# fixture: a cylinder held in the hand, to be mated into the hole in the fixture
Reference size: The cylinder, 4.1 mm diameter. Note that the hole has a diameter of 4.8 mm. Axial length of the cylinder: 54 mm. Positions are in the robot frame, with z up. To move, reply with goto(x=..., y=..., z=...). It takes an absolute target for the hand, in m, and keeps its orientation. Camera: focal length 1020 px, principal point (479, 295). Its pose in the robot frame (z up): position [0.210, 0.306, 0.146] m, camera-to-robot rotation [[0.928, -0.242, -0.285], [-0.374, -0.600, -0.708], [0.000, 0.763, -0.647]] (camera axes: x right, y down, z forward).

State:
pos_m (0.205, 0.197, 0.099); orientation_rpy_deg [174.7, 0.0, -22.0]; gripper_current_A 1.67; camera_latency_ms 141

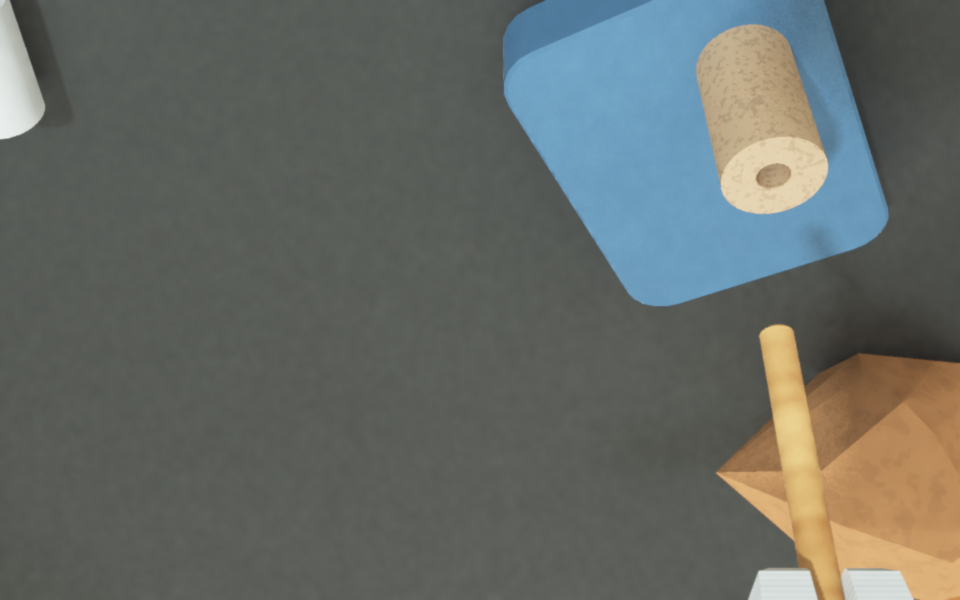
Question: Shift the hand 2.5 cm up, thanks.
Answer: goto(x=0.205, y=0.197, z=0.124)
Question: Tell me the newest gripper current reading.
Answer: 1.67 A
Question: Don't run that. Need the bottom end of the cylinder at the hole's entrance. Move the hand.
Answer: goto(x=0.210, y=0.195, z=0.071)
